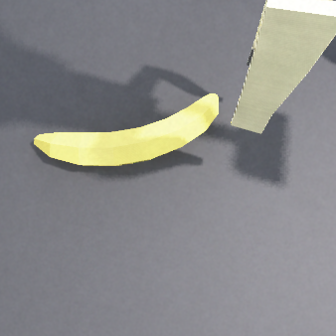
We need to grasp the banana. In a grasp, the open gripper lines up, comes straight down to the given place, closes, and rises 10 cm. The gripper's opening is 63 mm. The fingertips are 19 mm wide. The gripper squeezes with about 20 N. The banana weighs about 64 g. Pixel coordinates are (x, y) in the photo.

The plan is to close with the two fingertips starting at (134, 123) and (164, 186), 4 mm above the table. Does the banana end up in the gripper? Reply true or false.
true
